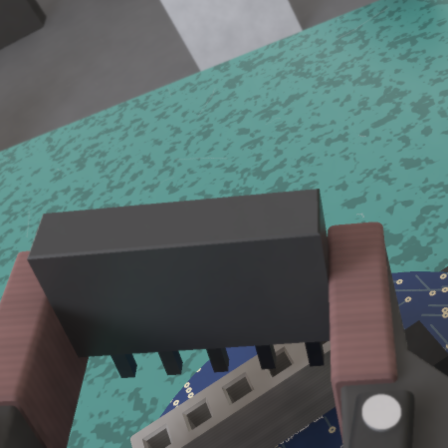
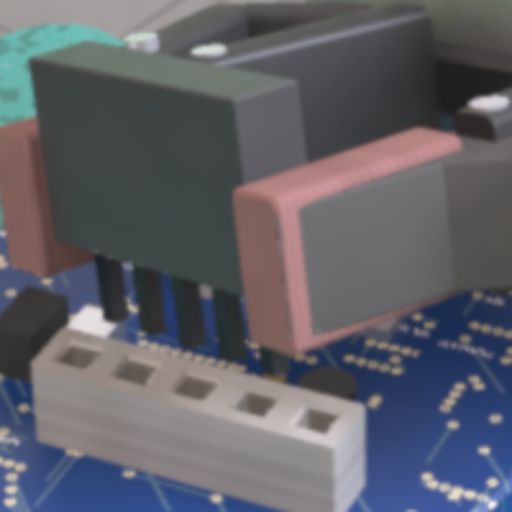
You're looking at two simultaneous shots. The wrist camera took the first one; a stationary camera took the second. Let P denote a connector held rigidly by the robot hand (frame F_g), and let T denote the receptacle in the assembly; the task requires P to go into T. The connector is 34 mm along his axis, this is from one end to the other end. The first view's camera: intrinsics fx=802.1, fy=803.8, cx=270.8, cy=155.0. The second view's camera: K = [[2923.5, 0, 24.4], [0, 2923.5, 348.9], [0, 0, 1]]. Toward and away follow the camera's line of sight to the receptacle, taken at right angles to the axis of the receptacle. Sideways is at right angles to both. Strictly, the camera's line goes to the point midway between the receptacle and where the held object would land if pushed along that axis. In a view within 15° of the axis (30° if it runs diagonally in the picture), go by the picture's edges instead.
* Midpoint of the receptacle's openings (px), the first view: [237, 388]
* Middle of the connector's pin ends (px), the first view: [221, 365]
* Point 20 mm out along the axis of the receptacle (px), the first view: [181, 310]
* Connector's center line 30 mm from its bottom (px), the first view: [180, 243]
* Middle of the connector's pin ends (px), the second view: [193, 344]
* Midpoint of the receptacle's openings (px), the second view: [195, 385]
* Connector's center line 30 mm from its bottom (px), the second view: [161, 103]
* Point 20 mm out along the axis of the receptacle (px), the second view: [188, 248]
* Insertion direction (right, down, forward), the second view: [0.07, 0.81, 0.59]
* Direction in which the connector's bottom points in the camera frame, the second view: [0.14, 0.94, 0.32]
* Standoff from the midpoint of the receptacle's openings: 6.1 mm
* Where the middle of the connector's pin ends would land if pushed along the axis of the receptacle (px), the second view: [195, 385]
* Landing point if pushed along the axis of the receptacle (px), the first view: [237, 388]
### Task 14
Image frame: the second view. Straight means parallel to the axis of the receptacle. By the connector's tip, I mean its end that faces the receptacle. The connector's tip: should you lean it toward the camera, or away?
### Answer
away
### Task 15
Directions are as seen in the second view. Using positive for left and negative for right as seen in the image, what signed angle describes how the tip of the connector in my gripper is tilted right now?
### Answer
-5°
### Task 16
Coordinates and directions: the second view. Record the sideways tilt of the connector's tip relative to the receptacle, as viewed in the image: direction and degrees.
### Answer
Right, 5°
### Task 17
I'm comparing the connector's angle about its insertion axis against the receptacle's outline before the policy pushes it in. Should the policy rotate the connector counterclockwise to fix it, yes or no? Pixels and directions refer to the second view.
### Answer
Yes.
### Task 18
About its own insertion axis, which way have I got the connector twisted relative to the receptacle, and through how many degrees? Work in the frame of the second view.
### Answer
Clockwise, through 26 degrees.
